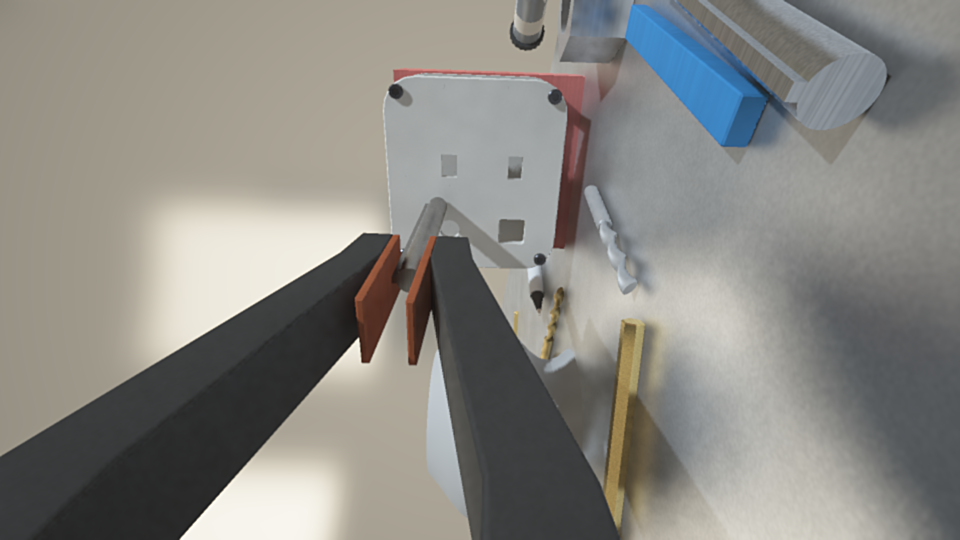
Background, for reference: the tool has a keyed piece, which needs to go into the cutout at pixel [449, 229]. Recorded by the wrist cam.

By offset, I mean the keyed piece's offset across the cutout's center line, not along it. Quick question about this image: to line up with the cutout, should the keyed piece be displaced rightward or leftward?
It should be displaced rightward.

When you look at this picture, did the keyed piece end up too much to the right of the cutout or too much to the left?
left

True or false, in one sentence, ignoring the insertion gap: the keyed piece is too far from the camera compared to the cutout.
False, it is not too far from the camera.

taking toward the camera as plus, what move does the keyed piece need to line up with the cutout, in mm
-9 mm
